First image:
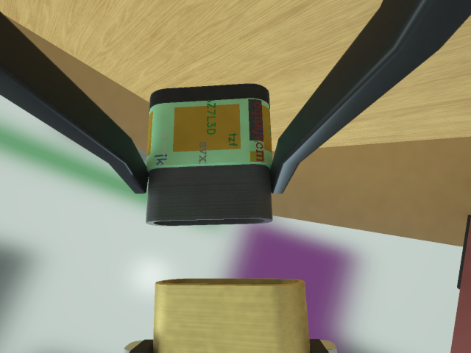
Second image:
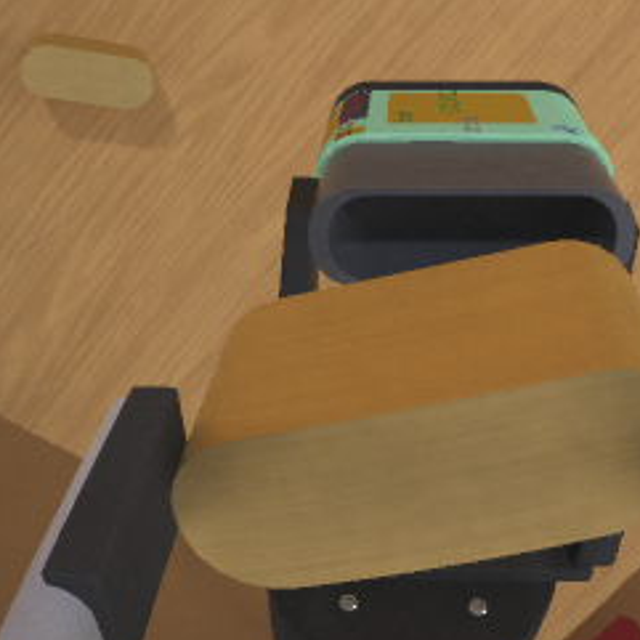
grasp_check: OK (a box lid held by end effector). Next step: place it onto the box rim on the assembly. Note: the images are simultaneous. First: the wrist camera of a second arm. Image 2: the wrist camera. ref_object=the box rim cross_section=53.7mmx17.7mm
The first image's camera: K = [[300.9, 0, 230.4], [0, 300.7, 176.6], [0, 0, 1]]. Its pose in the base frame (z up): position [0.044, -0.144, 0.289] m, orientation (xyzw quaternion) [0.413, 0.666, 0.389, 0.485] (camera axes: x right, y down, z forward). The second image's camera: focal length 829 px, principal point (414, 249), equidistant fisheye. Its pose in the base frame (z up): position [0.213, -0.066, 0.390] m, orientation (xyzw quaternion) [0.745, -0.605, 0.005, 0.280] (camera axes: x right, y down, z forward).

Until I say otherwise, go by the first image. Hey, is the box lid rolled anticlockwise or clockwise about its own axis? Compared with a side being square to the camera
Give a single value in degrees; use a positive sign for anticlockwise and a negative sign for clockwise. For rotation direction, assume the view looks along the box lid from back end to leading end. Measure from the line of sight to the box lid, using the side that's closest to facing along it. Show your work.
Across its leading end, its midline runs from (160, 280) to (304, 281)
Square to the camera, that would run from (151, 283) to (302, 279)
So it's rolled about 19° anticlockwise
Answer: 19

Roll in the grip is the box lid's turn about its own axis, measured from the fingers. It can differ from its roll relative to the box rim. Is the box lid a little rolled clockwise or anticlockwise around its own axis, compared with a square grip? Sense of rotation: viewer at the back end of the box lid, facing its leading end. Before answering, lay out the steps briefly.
Across its leading end, its midline runs from (160, 280) to (304, 281)
Square in the fingers, that would run from (153, 282) to (303, 279)
So it's rolled about 13° anticlockwise
Answer: Anticlockwise

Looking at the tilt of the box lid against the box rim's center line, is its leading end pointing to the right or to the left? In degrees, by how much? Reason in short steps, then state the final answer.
Leading end at (227, 281)
20 mm back along its center line: (228, 337)
If it were straight, that would be at (227, 338)
The difference has a component of 0.6 px to the right
At about 2.7 px/mm, that's 0.6 / 2.7 = 0.2 mm
Its back end leans asin(0.2 / 20) = 1° that way, so its leading end points to the left
Answer: Left, 1°

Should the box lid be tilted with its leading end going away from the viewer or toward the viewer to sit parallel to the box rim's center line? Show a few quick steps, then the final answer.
If it were straight, the box lid would be seen about 93° from end-on
It's seen about 95° from end-on
Its back end leans 95 - 93 = 2° away from the viewer, so its leading end points toward the viewer
Answer: Away

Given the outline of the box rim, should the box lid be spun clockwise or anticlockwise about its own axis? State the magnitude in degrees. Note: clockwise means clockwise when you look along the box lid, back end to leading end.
Clockwise, 13°

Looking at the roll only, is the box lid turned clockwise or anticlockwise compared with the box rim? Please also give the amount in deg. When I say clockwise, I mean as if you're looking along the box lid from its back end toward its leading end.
Anticlockwise, 13°

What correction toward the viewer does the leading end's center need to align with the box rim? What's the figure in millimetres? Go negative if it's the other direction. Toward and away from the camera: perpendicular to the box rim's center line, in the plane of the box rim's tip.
-5.4

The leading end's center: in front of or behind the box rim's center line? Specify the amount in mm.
In front, 5.4 mm

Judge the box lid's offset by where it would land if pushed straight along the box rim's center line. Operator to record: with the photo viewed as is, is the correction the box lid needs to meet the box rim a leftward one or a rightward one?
Leftward

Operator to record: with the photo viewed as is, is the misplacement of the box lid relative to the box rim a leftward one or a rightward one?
Rightward

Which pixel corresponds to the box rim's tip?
(209, 222)

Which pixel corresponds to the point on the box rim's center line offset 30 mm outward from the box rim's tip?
(208, 298)

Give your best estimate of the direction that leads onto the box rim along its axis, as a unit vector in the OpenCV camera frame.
[-0.02, -0.96, 0.28]

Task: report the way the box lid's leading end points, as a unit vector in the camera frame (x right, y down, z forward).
[-0.02, -0.97, 0.24]

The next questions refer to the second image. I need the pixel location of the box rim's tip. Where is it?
(474, 239)

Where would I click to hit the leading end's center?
(428, 342)

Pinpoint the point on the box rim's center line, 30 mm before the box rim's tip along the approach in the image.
(490, 340)

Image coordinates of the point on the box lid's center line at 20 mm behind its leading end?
(431, 427)

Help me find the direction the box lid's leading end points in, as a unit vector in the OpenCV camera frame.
[0.00, -0.41, 0.91]

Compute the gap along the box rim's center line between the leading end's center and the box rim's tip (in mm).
23.5 mm

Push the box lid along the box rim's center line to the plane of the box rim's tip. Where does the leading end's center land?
(425, 263)

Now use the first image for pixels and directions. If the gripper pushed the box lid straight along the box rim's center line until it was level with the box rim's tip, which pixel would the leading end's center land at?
(226, 220)
